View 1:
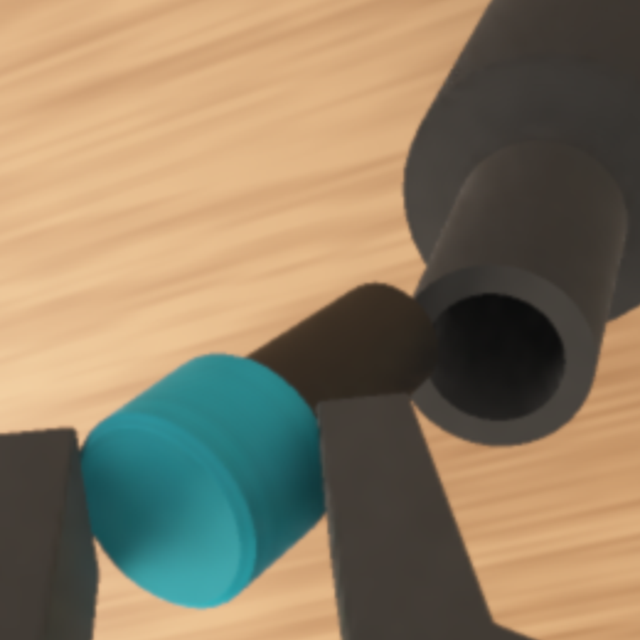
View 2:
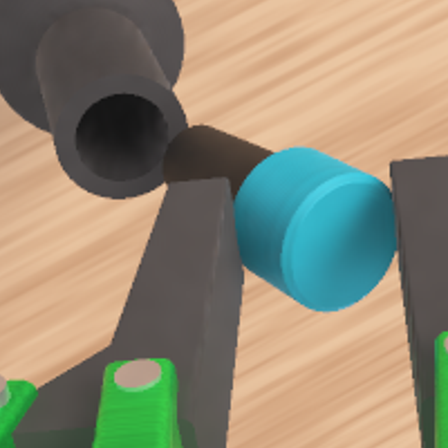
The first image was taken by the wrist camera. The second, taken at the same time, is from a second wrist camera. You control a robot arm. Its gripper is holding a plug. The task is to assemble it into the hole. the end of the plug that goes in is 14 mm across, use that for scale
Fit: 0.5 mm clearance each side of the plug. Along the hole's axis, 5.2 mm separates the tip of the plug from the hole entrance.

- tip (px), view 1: (386,337)
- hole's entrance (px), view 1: (494,358)
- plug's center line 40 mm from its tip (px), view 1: (157,517)
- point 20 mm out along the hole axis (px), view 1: (464,446)
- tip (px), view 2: (196,162)
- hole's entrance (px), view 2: (122,138)
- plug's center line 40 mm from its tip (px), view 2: (347,245)
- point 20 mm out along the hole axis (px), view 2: (141,187)
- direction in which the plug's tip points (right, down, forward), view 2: [-0.57, -0.30, 0.76]
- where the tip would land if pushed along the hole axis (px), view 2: (190,150)
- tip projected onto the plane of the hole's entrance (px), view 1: (395,317)

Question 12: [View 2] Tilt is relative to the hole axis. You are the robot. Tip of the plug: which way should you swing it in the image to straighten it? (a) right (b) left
a

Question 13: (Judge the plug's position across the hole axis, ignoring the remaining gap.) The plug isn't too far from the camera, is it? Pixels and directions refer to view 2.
Yes, it is.

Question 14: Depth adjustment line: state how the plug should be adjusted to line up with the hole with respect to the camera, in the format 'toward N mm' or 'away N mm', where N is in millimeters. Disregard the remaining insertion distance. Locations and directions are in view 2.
toward 6.7 mm

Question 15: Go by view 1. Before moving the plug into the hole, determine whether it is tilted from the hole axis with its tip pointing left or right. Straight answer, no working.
right

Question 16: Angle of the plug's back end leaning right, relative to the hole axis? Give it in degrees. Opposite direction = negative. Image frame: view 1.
-17
